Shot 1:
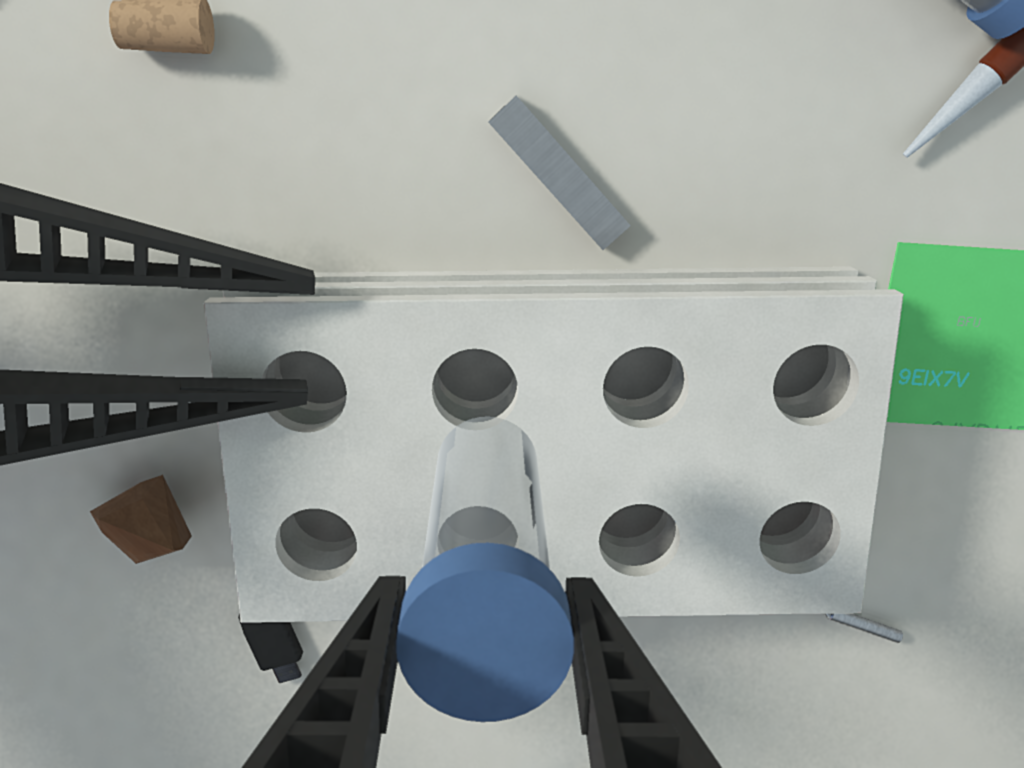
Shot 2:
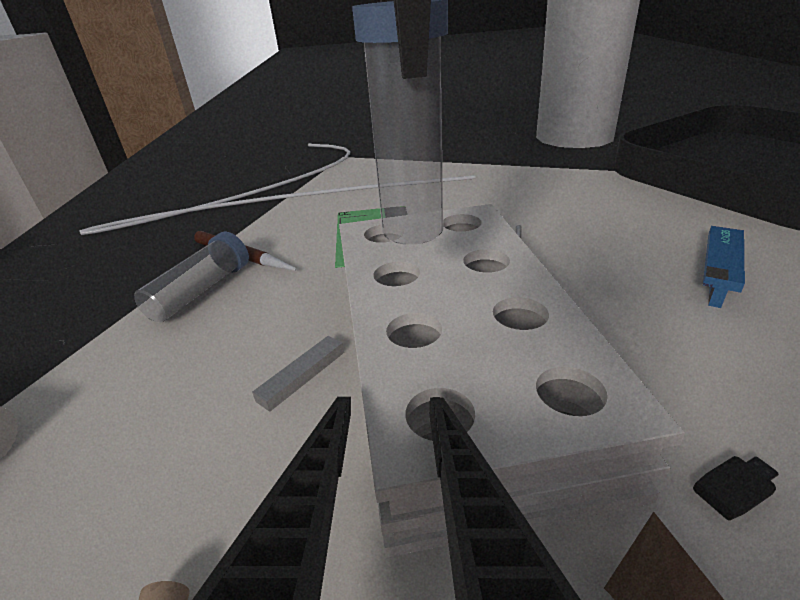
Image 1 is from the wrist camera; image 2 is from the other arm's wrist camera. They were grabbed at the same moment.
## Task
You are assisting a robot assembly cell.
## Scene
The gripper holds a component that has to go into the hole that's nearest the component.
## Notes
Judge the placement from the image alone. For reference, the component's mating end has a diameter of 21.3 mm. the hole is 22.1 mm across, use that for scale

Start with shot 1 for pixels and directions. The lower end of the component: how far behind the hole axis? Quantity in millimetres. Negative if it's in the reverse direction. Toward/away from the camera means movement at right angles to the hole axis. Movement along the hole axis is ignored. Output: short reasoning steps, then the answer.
Shot 1: leading end at [487, 461], hole at [474, 390]
Shot 2: leading end at [413, 231], hole at [414, 329]
Let g be the gap along the axis, d the offset away from shot 1's camera, and s the offset to the right in shot 1
s ≈ 3.5 mm
In shot 1 it looks 15.2 mm out along the axis: 0.32 g + 0.95 d - 0.02 s = 15.2
In shot 2 it looks 34.3 mm out along the axis: 0.78 g + 0.06 d + 0.62 s = 34.3
Solving: g = 41.0 mm, d = 2.3 mm
=> 2.3
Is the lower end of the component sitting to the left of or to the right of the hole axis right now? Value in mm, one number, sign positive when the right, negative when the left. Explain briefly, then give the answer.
Leading end at [487, 461], hole at [474, 390]
Gap along the axis ≈ 40.8 mm
Pushed straight in, it lands at [488, 398]
Its miss has a component of 13.5 px to the right
Scale that way ≈ 3.9 px/mm
Offset = 13.5 / 3.9 = 3.5 mm
=> 3.5
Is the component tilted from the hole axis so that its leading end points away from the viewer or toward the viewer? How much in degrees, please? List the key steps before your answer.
If it were straight, the component would be seen about 23° from end-on
It's seen about 23° from end-on
Its rear end leans 23 - 23 = 0°
=> 0°
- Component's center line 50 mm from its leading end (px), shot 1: [485, 583]
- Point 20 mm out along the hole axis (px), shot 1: [473, 417]
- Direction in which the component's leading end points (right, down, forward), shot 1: [-0.01, -0.32, 0.95]
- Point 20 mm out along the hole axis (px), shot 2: [411, 287]
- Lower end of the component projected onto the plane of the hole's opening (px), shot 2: [418, 323]
